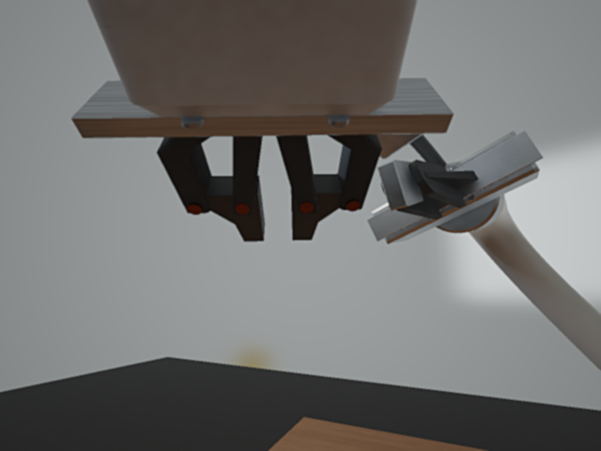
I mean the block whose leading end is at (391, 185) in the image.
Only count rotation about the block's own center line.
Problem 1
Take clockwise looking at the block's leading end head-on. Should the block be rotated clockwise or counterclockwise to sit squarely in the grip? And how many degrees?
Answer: counterclockwise, 13°
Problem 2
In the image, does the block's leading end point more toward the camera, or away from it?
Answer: toward
